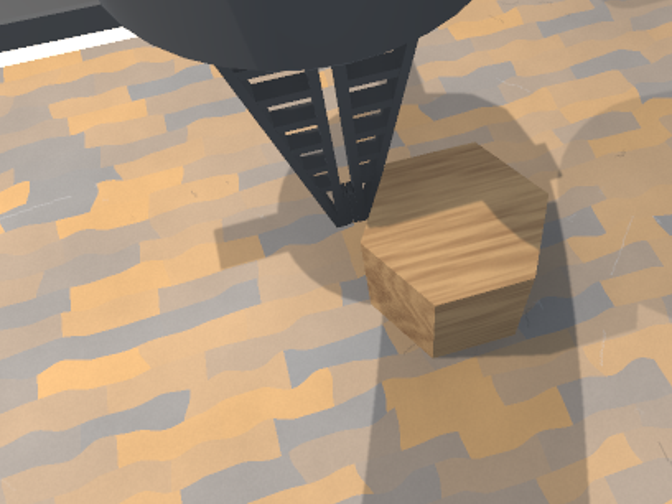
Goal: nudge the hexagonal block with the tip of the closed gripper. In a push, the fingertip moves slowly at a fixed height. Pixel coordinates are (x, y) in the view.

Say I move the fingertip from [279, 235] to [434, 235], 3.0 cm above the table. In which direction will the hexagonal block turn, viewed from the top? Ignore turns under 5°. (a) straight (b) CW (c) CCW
a
